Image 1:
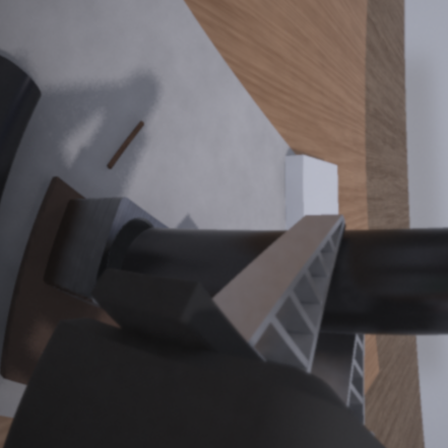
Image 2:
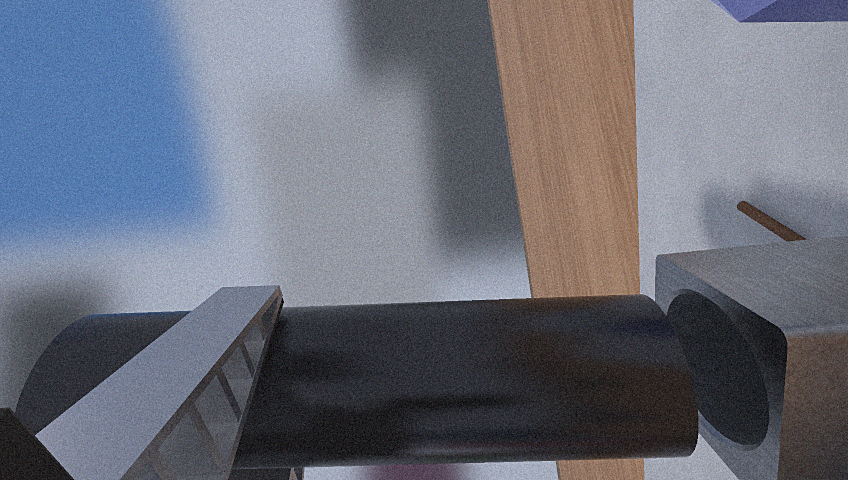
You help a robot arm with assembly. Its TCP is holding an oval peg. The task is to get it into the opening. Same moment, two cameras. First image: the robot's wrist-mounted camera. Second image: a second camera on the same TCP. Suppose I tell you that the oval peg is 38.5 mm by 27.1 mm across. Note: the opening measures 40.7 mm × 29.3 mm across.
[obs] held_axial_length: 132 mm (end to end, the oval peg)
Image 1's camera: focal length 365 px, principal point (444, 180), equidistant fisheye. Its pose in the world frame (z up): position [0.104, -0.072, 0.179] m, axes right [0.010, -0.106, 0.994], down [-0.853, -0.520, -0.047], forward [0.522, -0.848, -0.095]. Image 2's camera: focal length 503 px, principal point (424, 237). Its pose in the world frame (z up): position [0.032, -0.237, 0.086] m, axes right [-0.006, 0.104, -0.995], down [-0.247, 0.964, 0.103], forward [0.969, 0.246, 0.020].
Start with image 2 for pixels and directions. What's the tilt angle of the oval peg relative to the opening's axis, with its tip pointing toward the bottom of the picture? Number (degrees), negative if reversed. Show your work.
Tip at (657, 368)
50 mm back along its center line: (431, 375)
If it were straight, that would be at (432, 390)
The difference has a component of 14.6 px toward the top of the picture
At about 4.65 px/mm, that's 14.6 / 4.65 = 3.1 mm
Its tail end leans asin(3.1 / 50) = 4° that way, so its tip points toward the bottom of the picture
Answer: 4
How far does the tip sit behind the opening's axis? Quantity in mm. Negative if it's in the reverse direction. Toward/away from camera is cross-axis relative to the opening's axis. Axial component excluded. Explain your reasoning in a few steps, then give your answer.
Image 2: tip at (657, 368), opening at (704, 363)
Image 1: tip at (147, 265), opening at (134, 262)
Let g be the gap along the axis, d the offset away from image 2's camera, and s the offset downward in image 2
s ≈ 0.2 mm
In image 2 it looks 9.4 mm out along the axis: 0.9 g + 0.43 d = 9.4
In image 1 it looks 0.3 mm across the axis (down is positive): -0.96 d + 0.27 s = 0.3
Solving: g = 10.6 mm, d = -0.3 mm
Answer: -0.3
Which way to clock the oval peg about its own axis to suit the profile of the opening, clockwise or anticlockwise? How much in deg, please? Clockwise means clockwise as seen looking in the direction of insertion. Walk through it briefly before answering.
Across its tip, its midline runs from (629, 307) to (694, 448)
Matched to the opening, that would run from (625, 331) to (701, 420)
So it's rolled about 22° clockwise
Answer: anticlockwise, 22°
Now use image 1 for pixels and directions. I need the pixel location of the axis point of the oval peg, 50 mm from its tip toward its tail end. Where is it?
(233, 274)
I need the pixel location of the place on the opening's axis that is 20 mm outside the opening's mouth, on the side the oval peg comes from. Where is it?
(160, 266)
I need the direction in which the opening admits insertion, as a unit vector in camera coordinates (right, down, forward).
[-0.99, 0.05, 0.10]
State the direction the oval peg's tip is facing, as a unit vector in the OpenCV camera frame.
[-1.00, 0.04, 0.03]
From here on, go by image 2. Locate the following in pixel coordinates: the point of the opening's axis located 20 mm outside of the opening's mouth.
(614, 371)
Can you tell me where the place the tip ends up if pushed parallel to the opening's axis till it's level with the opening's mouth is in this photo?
(705, 363)
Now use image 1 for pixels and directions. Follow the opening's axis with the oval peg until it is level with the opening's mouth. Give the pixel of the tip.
(134, 263)
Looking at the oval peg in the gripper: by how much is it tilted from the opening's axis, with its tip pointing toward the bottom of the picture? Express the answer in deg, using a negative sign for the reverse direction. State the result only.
1
